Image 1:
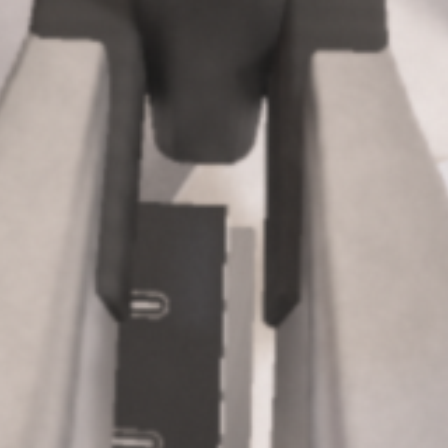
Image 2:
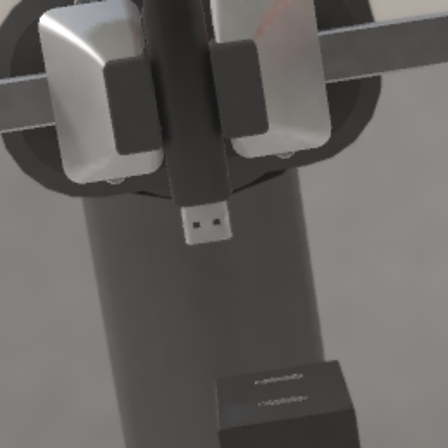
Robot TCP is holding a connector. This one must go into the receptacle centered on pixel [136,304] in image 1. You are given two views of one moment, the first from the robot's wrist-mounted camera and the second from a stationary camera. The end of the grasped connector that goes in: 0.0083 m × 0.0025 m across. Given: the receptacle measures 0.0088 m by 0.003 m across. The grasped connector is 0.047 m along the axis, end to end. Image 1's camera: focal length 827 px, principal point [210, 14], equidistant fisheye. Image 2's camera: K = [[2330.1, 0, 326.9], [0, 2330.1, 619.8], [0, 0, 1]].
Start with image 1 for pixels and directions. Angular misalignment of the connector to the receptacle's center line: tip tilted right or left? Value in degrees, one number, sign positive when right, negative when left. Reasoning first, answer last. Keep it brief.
Tip at [203, 155]
30 mm back along its center line: [209, 31]
If it were straight, that would be at [209, 31]
The difference has a component of 0.0 px left
At about 12.73 px/mm, that's 0.0 / 12.73 = 0.0 mm
Its back end leans asin(0.0 / 30) = 0° that way
Final answer: 0

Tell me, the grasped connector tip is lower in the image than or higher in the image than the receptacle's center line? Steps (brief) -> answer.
Tip at [203, 155], receptacle at [136, 304]
Gap along the axis ≈ 34.1 mm
Pushed straight in, it lands at [200, 227]
Its miss has a component of 77.5 px up in the image
Scale that way ≈ 6.54 px/mm
Offset = 77.5 / 6.54 = 11.9 mm
Final answer: higher
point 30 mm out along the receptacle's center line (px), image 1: [118, 264]
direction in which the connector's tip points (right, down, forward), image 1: [-0.02, 0.48, 0.88]
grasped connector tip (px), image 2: [209, 240]
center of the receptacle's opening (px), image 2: [283, 401]
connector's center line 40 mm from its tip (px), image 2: [173, 15]
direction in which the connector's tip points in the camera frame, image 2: [0.14, 0.94, 0.31]
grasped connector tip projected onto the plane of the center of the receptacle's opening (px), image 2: [238, 422]
